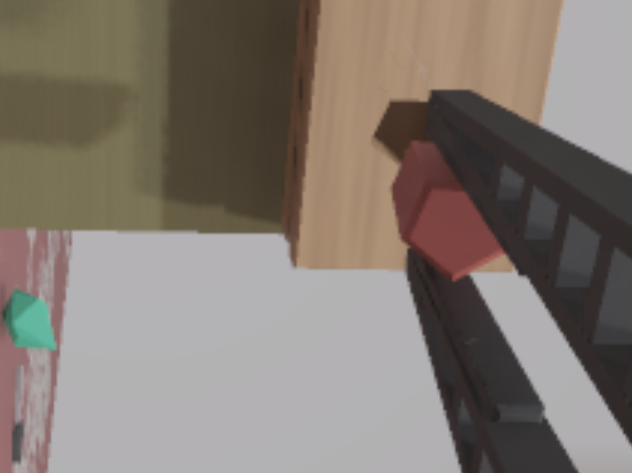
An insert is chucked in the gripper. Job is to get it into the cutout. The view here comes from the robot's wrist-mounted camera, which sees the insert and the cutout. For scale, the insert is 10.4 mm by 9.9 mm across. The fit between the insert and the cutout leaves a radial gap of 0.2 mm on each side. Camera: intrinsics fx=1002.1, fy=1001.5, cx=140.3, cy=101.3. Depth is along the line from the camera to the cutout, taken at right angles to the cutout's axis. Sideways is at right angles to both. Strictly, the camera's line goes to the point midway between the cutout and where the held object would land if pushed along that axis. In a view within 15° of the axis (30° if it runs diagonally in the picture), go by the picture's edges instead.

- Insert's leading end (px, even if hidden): (435, 177)
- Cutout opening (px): (411, 132)
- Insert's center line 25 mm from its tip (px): (455, 225)
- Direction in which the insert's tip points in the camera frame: [0.21, -0.11, 0.97]
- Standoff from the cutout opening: 14.3 mm
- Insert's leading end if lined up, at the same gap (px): (440, 180)
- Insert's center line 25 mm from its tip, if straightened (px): (504, 291)
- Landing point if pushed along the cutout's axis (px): (406, 130)
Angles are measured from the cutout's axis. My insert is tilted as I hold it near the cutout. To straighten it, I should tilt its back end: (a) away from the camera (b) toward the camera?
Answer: a
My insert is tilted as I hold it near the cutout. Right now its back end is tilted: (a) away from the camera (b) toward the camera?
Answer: b
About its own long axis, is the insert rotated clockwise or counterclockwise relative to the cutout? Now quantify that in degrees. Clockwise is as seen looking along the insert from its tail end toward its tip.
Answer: 0 degrees
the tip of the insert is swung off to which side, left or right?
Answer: right
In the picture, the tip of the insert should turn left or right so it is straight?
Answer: left
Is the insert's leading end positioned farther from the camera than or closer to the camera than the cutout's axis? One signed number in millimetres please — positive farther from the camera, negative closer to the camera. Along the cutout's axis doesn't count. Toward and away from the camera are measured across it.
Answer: -0.7
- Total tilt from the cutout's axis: 19 degrees
